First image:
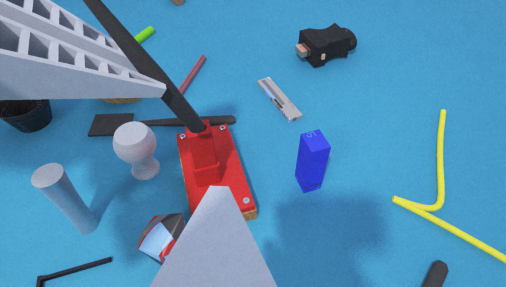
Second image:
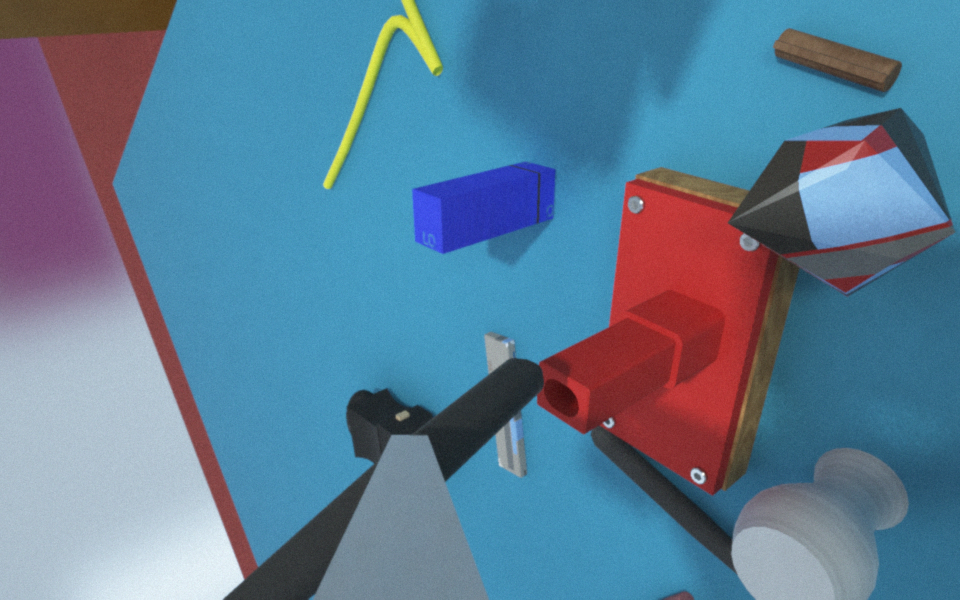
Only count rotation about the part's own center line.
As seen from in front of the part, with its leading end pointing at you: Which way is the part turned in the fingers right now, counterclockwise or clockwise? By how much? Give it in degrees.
Counterclockwise, 8 degrees

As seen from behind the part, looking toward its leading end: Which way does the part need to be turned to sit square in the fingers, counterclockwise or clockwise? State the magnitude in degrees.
Counterclockwise, 8 degrees

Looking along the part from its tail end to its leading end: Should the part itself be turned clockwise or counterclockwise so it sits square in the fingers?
Counterclockwise

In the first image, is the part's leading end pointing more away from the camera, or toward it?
Away
